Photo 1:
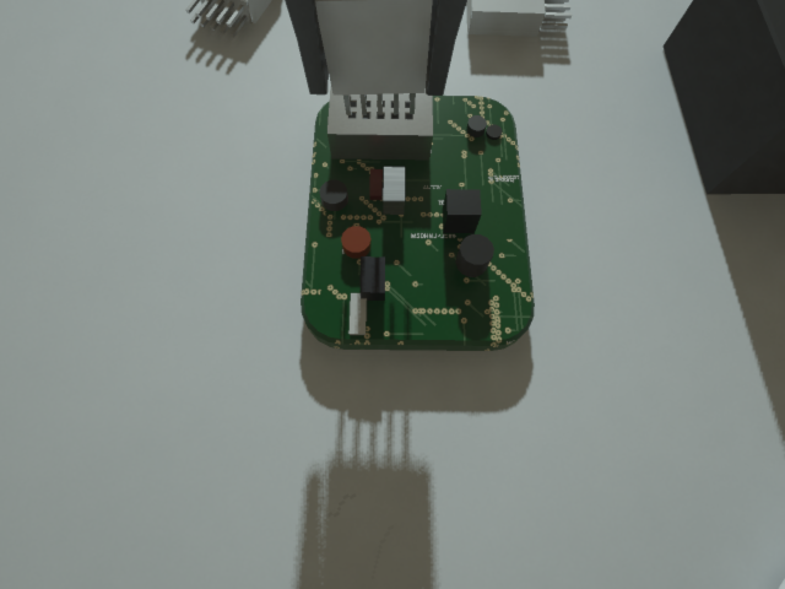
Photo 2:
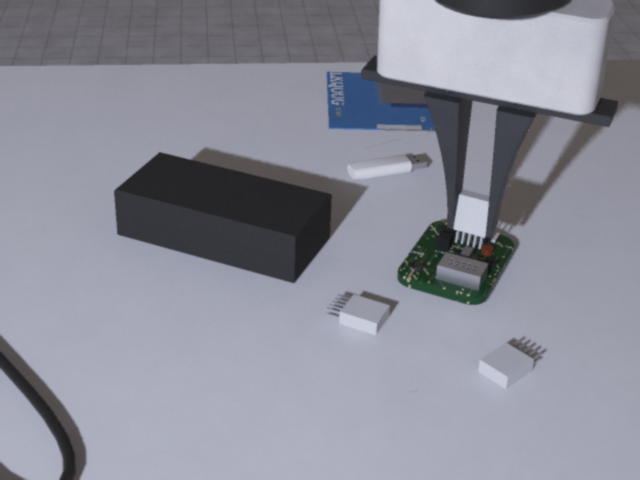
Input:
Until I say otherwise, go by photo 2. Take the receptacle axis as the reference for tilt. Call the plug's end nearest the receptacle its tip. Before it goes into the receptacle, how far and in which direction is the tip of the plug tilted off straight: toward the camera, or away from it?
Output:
5° toward the camera

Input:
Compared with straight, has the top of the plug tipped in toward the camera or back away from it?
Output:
It has tipped 5 degrees back away from the camera.

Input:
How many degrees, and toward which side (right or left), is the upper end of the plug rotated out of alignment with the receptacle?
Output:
3° to the right

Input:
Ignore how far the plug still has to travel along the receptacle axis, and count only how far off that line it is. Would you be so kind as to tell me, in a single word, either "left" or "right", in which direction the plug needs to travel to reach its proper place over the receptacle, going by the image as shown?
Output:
left

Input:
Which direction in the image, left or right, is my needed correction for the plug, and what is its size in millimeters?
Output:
Left, 1.7 mm

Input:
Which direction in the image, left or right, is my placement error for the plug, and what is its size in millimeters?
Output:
Right, 1.7 mm

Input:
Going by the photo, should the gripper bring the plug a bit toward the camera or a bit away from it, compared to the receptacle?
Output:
A bit toward the camera, 7.4 mm.
